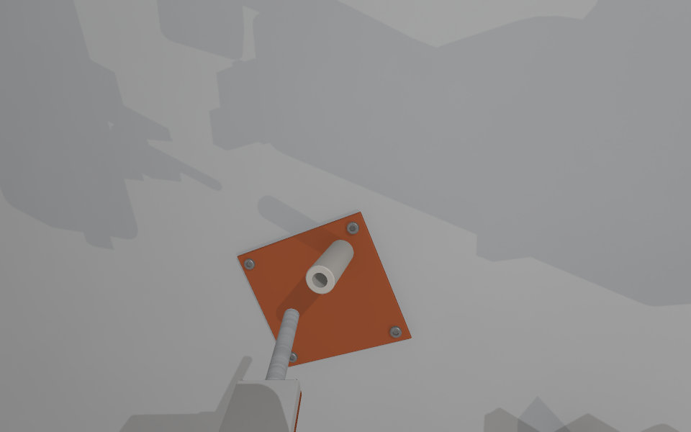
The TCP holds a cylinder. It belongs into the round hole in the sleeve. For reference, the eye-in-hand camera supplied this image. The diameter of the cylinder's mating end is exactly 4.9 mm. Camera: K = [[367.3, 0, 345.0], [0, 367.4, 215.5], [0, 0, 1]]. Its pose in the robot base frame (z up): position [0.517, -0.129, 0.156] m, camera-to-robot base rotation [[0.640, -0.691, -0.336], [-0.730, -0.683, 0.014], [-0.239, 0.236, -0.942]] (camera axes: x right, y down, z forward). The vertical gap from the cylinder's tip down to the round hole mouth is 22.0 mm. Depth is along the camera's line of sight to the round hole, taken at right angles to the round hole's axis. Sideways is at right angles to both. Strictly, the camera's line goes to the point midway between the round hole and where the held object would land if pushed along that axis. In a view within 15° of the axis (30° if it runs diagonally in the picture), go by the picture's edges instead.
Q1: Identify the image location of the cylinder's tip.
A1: (291, 314)

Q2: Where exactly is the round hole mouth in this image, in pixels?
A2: (319, 280)

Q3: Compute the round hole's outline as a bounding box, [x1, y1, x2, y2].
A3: [312, 272, 327, 287]

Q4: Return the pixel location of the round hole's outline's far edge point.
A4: (315, 285)

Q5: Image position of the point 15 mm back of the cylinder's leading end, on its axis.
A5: (283, 348)

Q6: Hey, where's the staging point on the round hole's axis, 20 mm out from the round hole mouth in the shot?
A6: (300, 305)

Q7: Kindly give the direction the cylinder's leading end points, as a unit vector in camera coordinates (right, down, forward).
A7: [0.03, -0.39, 0.92]

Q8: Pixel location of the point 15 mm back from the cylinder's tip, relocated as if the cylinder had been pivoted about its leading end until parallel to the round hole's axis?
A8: (271, 340)

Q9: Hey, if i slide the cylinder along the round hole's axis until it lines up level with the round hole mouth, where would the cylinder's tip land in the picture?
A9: (313, 286)

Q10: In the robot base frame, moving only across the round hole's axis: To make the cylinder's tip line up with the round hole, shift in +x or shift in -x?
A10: +x

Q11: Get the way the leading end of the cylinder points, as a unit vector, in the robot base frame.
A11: [-0.02, 0.26, -0.97]

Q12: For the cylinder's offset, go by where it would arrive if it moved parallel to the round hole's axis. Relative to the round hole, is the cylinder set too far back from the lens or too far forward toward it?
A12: Too far back from the lens, 4 mm.

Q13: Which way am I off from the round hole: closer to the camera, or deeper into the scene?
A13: Deeper into the scene.

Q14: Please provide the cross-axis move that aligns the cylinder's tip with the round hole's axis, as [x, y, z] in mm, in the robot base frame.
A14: [3.7, 0.0, 0.0]

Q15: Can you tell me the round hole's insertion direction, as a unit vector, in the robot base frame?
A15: [0.00, 0.00, -1.00]

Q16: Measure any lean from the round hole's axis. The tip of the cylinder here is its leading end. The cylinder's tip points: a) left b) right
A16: a

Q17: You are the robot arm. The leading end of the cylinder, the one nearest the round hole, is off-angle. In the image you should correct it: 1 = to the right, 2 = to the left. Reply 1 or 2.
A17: 1
